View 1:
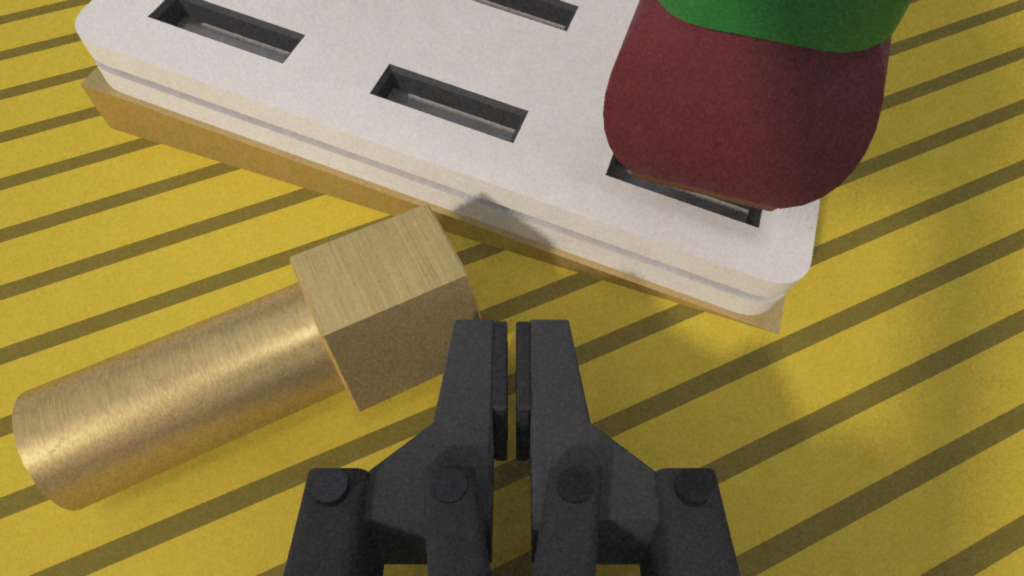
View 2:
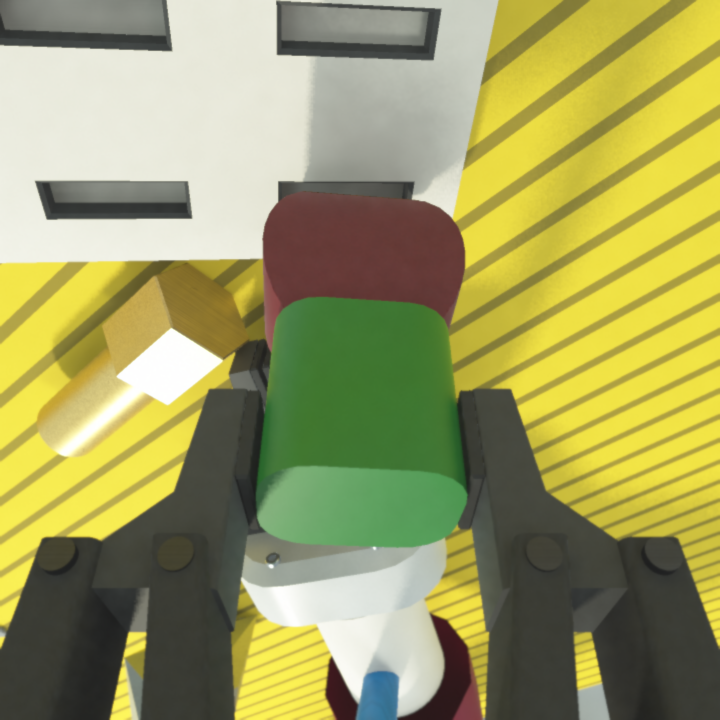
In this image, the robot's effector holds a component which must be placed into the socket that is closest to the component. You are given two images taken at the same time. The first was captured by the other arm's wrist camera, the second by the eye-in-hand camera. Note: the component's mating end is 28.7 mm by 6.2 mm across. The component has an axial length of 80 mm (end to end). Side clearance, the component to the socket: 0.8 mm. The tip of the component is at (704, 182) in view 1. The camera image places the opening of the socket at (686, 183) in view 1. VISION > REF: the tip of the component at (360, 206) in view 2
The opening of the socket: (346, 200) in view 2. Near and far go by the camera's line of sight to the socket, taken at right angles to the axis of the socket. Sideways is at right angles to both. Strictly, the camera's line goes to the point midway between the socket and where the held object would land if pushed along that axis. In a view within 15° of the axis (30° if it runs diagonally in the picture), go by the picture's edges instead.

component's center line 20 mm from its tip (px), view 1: (729, 112)
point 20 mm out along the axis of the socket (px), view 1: (724, 113)
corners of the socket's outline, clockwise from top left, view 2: (282, 185), (410, 185), (405, 214), (282, 214)
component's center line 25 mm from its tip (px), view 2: (360, 274)
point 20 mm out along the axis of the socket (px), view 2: (357, 248)
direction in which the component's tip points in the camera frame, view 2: [0.00, -0.74, 0.67]
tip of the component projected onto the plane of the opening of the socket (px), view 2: (358, 201)
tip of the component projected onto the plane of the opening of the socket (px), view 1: (700, 189)

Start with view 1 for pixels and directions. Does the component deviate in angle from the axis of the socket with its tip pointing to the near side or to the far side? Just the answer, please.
far side

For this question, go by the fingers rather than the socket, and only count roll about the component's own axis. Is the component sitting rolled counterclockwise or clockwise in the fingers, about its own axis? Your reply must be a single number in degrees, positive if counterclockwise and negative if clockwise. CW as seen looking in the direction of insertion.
-5

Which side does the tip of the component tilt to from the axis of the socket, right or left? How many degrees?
7° right

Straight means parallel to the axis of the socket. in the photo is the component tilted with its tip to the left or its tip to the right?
right

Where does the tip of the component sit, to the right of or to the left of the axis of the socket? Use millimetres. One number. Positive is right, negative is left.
+3

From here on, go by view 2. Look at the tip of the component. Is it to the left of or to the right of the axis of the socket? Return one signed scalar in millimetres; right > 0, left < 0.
+3
